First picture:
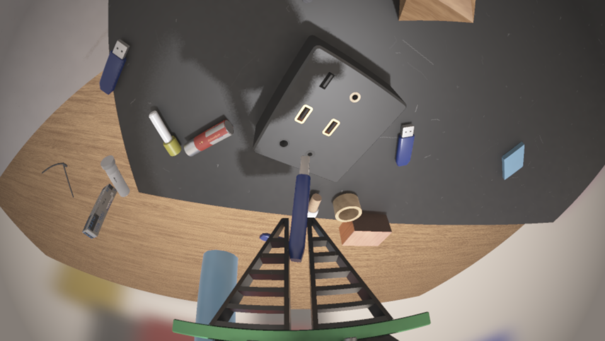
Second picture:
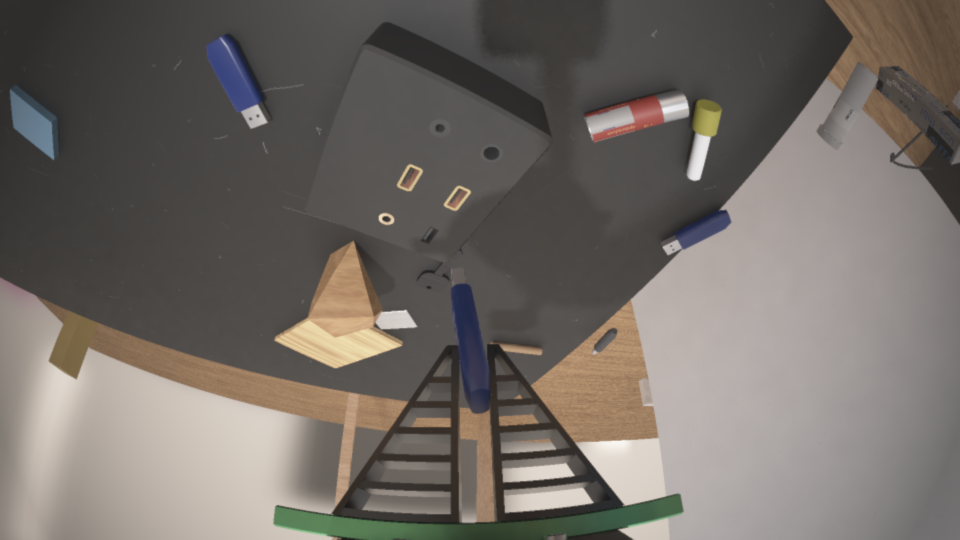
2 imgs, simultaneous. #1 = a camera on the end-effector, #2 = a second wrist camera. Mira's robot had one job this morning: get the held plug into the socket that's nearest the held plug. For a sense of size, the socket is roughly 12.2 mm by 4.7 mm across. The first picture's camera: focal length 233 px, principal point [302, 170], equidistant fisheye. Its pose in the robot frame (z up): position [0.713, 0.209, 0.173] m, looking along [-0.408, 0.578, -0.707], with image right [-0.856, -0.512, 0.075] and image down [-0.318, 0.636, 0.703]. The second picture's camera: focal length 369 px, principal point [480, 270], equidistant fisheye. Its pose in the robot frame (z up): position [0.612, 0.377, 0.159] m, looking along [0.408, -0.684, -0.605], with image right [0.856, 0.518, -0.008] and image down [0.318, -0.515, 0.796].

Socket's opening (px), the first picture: [303, 114]
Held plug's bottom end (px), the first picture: [305, 161]
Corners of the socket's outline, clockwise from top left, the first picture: [305, 106], [311, 109], [301, 122], [296, 119]
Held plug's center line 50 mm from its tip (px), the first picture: [296, 255]
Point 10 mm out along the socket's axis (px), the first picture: [304, 122]
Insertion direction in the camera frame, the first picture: [-0.08, -0.70, 0.71]
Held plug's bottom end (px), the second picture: [457, 280]
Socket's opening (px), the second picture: [457, 198]
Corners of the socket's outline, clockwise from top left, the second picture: [459, 187], [468, 191], [455, 208], [446, 205]
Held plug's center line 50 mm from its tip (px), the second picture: [478, 394]
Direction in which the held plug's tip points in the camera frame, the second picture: [-0.15, -0.59, 0.79]
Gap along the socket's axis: 46.8 mm
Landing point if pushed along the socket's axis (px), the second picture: [462, 196]
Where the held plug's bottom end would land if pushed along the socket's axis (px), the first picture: [299, 116]

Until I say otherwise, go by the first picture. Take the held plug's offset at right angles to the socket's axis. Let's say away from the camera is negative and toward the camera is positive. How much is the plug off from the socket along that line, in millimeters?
-1.2 mm

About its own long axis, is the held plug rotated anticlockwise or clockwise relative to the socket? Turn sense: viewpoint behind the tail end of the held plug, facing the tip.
Anticlockwise

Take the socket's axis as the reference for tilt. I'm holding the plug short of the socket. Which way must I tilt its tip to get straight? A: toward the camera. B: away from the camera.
B

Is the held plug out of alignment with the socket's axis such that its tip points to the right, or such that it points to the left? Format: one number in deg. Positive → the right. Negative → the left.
11

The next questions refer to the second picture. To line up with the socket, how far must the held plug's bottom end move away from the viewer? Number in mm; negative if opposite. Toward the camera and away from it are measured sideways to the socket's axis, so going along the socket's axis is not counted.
1.7

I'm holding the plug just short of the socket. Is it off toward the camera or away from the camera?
It's off toward the camera.
